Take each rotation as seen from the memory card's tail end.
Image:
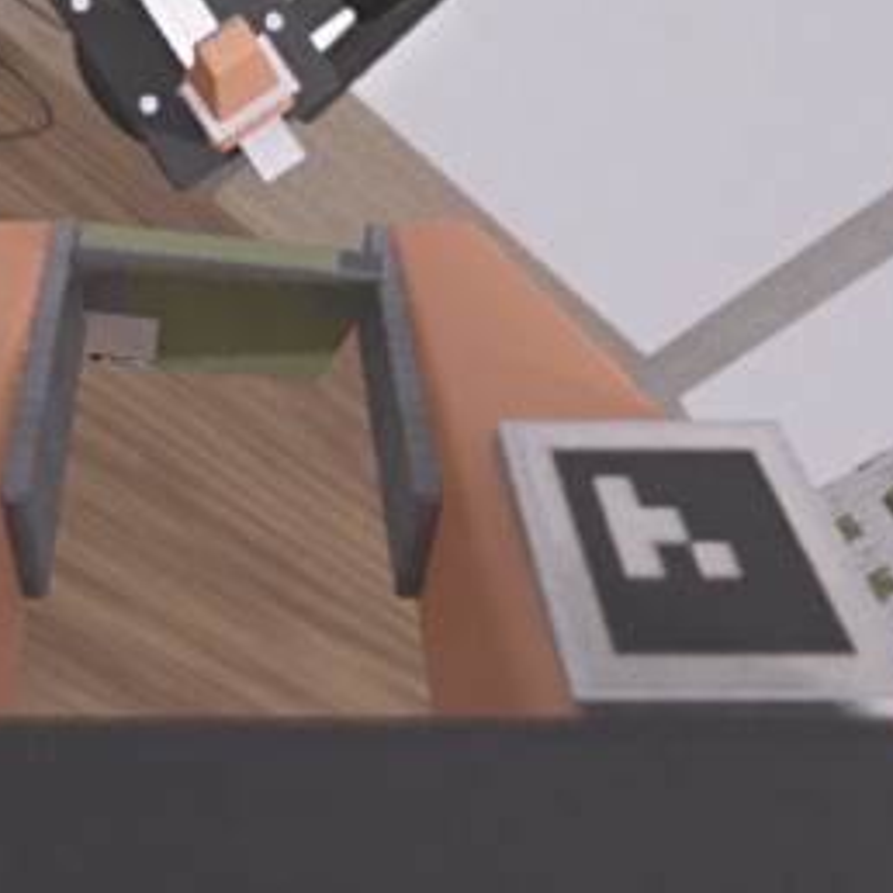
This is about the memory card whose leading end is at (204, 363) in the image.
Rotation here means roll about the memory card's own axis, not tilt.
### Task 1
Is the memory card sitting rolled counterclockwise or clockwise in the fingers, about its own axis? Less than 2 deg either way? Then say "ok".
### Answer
Clockwise
